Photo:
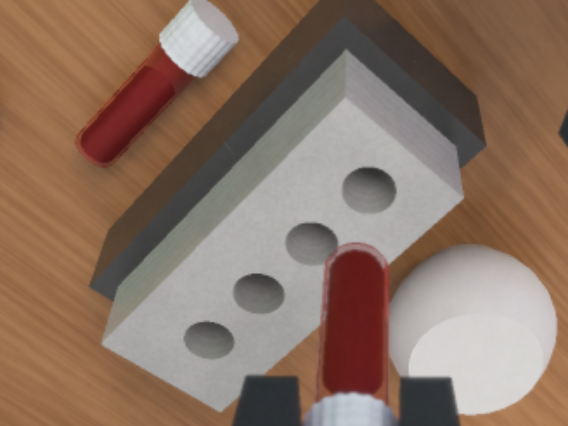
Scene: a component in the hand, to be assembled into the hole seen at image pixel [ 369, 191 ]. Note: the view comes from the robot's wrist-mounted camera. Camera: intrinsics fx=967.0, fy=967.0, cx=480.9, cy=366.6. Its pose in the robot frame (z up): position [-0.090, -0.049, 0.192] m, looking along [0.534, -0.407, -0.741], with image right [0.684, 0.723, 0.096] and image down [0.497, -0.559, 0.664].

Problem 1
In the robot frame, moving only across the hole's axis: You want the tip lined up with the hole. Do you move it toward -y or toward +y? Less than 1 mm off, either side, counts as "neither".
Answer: -y

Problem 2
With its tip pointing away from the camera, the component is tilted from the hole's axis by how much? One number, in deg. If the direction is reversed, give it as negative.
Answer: -3

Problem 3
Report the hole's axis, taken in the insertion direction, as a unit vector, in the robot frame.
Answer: [0.00, 0.00, -1.00]

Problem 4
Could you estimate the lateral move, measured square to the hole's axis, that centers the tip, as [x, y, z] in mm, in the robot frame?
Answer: [9.8, -7.8, 0.0]

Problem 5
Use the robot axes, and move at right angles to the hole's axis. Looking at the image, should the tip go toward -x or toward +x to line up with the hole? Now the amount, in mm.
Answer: 10 mm +x

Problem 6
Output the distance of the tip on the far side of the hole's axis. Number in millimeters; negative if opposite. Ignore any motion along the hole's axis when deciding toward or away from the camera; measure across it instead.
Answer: -12

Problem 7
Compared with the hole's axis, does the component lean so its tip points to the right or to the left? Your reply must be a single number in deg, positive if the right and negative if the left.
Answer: +1

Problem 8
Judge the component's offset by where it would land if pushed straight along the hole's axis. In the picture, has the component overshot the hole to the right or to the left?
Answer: It has overshot to the left.

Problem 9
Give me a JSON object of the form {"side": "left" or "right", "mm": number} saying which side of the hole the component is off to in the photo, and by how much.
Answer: {"side": "left", "mm": 2}

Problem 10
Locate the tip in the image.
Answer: (356, 265)

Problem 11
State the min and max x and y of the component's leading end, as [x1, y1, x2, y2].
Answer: [328, 242, 385, 287]

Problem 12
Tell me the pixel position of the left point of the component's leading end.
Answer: (328, 265)

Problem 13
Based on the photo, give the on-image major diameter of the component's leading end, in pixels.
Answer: 58

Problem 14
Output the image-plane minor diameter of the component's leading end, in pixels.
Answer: 45

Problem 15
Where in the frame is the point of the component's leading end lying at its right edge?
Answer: (385, 266)

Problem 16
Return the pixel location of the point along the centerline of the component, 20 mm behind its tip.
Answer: (353, 365)

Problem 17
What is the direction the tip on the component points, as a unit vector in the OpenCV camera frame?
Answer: [-0.07, -0.70, 0.71]

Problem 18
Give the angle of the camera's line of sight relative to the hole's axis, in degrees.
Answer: 31

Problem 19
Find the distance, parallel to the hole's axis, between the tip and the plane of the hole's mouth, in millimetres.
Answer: 40 mm

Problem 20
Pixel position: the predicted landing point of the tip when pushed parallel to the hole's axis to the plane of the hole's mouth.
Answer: (356, 127)
